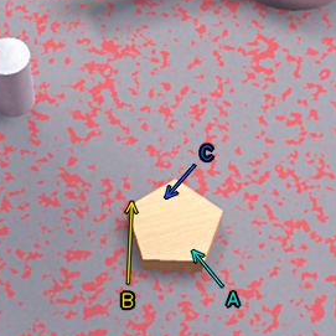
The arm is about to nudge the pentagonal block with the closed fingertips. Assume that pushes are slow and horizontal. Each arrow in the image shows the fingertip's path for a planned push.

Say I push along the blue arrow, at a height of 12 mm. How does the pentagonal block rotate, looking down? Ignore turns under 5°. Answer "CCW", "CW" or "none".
CCW
